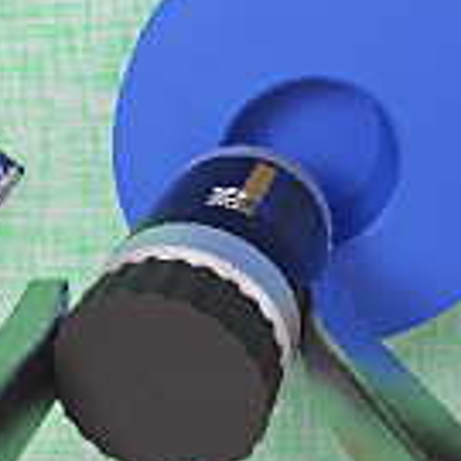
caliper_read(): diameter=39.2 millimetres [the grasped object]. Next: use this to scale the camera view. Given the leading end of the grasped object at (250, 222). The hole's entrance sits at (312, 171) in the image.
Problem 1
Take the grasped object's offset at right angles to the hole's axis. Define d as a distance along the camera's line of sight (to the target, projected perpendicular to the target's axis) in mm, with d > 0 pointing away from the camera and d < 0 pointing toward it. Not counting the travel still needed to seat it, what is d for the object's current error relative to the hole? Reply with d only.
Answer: 3.4
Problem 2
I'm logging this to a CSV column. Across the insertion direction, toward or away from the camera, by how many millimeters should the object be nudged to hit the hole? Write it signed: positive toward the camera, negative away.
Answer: 3.4
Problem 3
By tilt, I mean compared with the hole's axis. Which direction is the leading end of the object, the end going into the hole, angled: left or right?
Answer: right
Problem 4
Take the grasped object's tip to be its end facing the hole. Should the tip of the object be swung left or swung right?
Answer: It should be swung left.
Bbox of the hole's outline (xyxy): [221, 82, 401, 253]
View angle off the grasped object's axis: 27 degrees
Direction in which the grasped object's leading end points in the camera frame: [0.25, -0.29, 0.93]
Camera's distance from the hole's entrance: 19.6 cm
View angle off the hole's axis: 22 degrees
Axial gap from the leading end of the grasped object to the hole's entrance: 11.8 mm
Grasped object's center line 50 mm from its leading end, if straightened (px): (269, 336)
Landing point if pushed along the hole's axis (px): (246, 203)
